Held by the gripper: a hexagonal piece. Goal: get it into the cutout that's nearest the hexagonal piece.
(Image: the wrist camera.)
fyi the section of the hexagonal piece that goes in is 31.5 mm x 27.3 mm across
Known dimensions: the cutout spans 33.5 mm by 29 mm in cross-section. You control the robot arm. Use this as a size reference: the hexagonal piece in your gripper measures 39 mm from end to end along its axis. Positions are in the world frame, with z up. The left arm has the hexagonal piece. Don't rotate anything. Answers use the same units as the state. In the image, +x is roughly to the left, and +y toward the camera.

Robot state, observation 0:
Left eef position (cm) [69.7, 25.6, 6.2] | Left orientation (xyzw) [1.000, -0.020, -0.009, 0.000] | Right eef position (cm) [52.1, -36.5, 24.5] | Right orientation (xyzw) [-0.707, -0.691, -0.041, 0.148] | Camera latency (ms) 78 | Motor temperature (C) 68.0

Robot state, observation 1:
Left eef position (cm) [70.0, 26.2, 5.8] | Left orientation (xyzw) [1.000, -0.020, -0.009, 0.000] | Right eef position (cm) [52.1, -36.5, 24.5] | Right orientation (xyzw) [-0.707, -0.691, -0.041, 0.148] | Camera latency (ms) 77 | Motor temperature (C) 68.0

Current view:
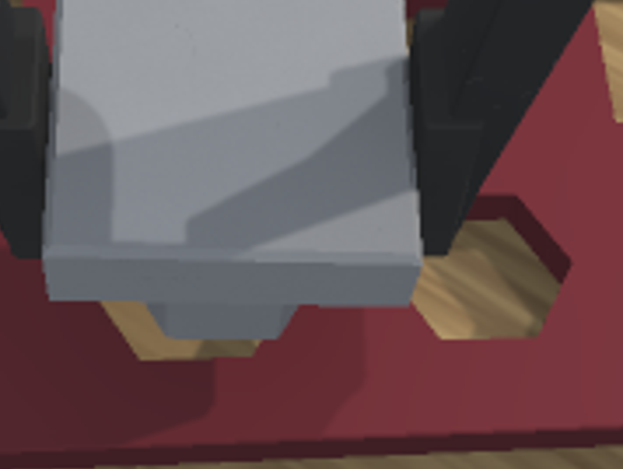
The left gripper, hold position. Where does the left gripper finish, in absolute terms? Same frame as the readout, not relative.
[70.0, 26.2, 5.8]
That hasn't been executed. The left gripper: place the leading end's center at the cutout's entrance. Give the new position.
[70.4, 25.9, 4.8]
